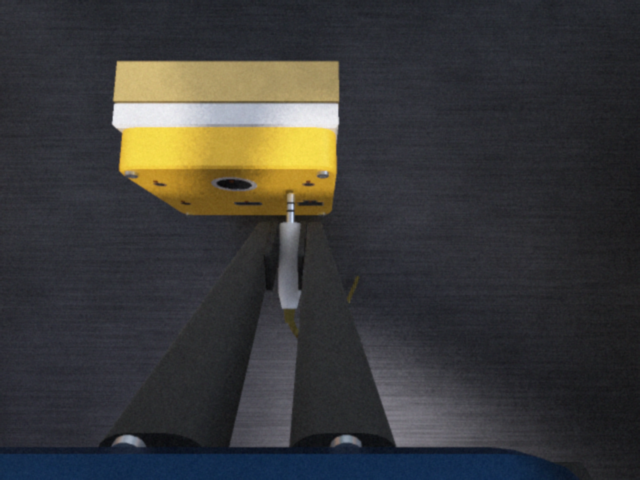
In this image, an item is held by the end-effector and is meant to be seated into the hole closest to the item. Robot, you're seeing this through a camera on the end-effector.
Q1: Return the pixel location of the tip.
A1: (290, 193)
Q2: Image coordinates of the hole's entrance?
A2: (308, 184)
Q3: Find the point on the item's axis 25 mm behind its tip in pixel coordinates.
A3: (290, 249)
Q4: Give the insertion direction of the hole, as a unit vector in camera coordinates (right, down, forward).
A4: [0.00, -0.99, 0.16]
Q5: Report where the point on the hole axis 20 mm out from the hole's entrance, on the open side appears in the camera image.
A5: (308, 229)
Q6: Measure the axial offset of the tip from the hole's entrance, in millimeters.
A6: 3.1
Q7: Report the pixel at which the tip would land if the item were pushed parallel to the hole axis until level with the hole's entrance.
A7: (291, 186)
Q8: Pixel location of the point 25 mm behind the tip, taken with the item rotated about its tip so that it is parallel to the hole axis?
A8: (290, 249)
